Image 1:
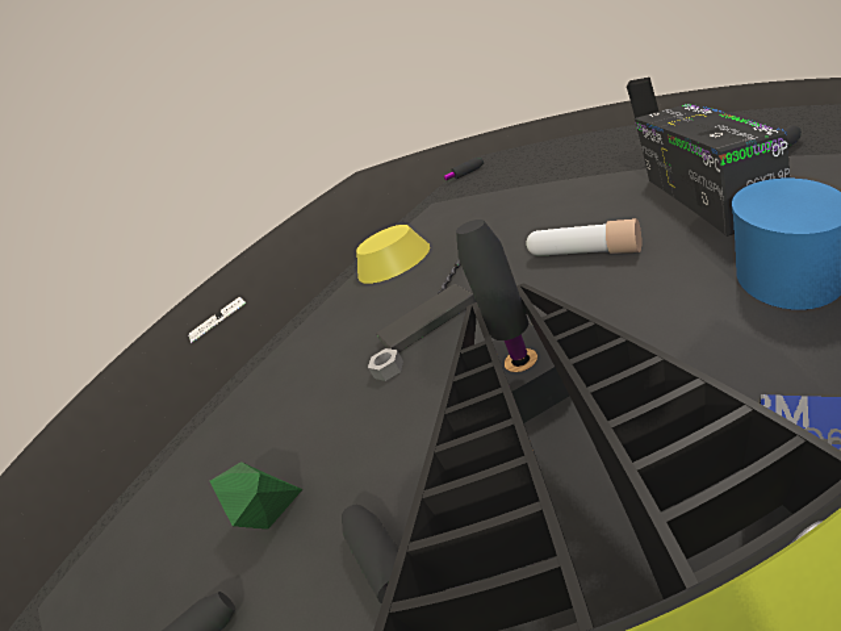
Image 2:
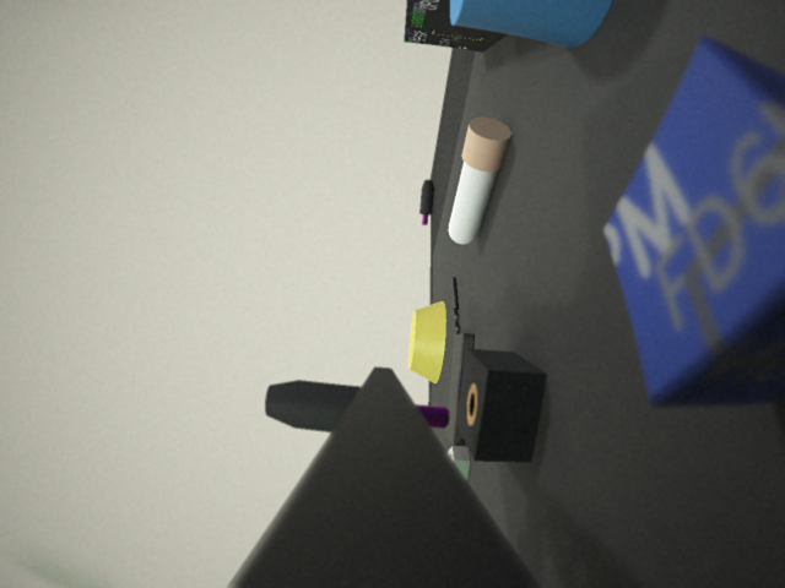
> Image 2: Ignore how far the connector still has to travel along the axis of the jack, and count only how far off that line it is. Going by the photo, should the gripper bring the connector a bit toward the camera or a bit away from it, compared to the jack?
A bit away from the camera, 5.7 mm.

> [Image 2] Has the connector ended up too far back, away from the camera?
No

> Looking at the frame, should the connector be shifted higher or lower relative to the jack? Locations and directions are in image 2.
Higher

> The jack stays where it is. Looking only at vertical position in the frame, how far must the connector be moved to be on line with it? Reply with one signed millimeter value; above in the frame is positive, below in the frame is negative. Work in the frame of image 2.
+3.7 mm
